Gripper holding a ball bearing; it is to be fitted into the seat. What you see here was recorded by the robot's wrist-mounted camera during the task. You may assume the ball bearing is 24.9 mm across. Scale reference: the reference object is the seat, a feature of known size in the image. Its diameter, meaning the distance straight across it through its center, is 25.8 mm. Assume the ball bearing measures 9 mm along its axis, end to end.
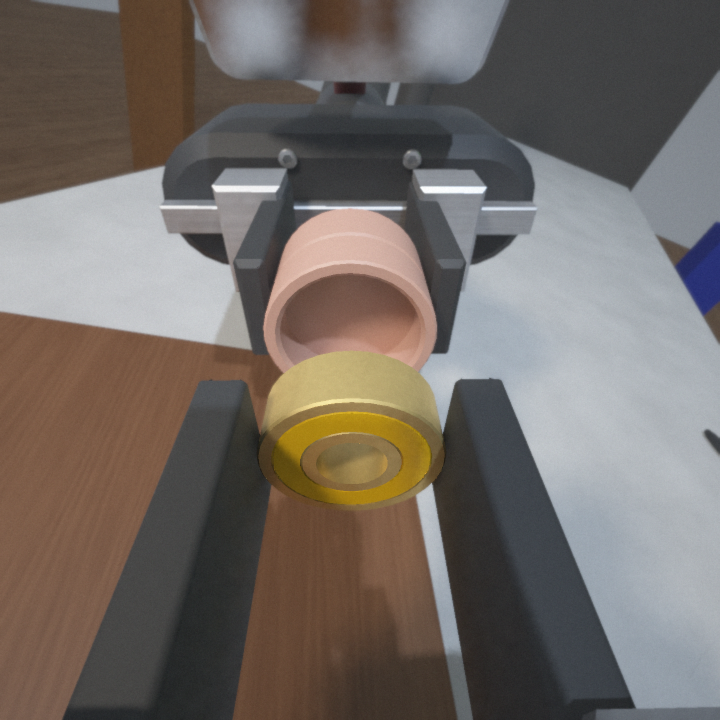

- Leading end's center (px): (351, 414)
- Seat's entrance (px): (350, 340)
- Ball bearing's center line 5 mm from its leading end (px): (351, 442)
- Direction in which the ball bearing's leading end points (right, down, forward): [-0.02, -0.66, 0.75]
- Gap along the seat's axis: 1.80 cm
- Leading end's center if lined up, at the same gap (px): (350, 415)
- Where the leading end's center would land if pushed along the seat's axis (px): (351, 339)

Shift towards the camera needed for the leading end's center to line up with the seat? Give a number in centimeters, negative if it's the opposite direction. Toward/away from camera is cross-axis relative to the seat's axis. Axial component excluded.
-0.01
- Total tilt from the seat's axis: 0 degrees
